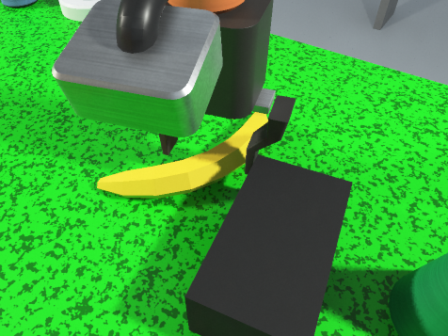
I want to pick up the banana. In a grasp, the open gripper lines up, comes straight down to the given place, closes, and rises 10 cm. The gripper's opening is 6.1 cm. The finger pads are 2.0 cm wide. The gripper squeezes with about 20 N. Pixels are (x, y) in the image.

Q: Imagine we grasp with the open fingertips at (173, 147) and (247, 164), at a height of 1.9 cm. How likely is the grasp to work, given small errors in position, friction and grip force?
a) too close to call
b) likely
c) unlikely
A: a
